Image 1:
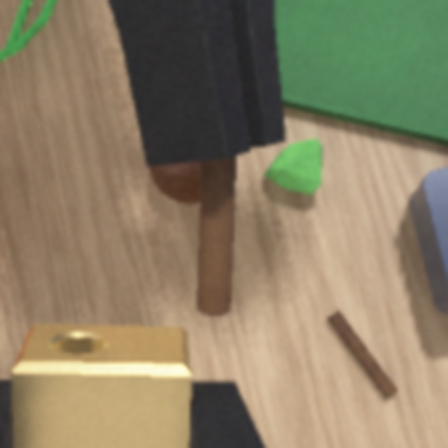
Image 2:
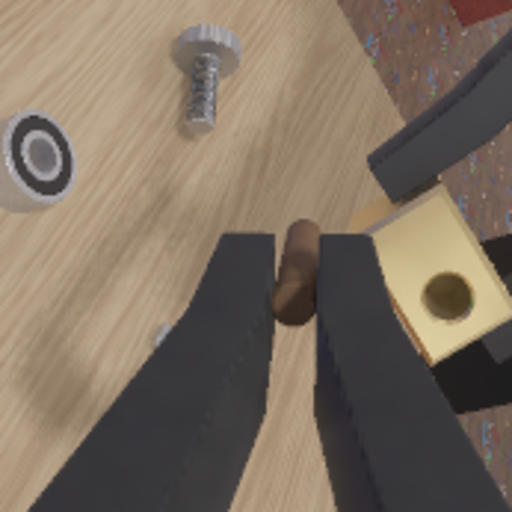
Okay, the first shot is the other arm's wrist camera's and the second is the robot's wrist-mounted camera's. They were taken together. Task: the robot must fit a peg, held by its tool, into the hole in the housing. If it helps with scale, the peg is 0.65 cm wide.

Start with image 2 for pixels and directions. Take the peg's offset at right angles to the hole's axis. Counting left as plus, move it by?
-25 mm
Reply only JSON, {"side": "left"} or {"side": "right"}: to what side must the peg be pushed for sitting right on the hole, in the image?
{"side": "right"}
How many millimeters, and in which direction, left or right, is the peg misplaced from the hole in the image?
25 mm, left
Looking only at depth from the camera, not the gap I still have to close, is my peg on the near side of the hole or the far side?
It's on the near side.
